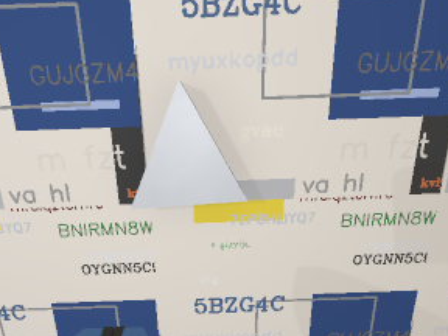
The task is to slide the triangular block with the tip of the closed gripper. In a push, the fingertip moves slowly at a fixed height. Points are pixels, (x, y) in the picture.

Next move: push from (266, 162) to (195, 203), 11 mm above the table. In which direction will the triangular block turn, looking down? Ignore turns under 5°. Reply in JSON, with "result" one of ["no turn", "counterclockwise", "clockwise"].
{"result": "clockwise"}
